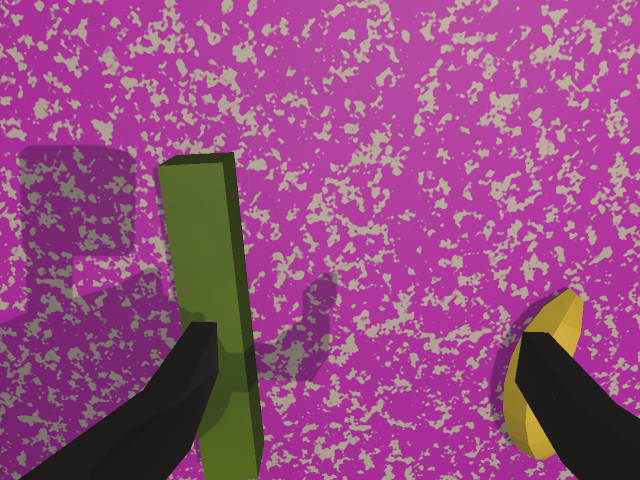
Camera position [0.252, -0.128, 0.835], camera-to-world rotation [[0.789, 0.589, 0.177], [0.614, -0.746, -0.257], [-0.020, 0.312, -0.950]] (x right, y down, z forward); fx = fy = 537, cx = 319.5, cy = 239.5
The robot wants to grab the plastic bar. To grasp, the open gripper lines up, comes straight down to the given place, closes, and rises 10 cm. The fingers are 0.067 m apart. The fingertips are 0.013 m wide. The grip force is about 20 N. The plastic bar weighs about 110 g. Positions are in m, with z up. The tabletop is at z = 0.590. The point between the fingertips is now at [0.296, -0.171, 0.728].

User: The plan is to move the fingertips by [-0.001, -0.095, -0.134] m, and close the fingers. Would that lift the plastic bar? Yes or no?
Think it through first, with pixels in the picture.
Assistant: Open fingertips: [162, 343] and [295, 347]
Their height above the table: 0.005 m
Way in: clear.
The fingers overlap it by 0.023 m from their tips.
Width at the pads: 0.027 m
Once gripped, the pads press on it about 5° from head-on.
Weight: about 110 g
Center of mass: [218, 324], 0.017 m horizontally from the middle of where it's gripped
The pads can hold that.
Answer: Yes

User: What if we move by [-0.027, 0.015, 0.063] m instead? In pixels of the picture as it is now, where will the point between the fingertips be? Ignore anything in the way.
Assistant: [290, 419]

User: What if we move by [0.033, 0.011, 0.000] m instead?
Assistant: [510, 397]

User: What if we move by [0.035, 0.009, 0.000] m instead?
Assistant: [510, 408]

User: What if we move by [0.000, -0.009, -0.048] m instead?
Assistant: [339, 293]
